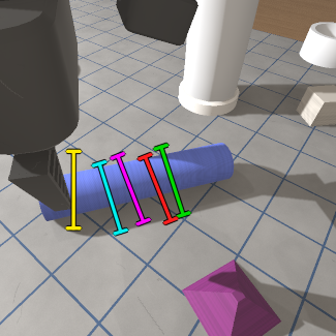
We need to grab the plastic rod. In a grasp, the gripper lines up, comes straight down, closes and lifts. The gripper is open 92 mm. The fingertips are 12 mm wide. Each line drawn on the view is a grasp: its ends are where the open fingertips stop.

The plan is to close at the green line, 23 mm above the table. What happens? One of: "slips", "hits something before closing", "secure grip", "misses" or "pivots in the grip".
secure grip
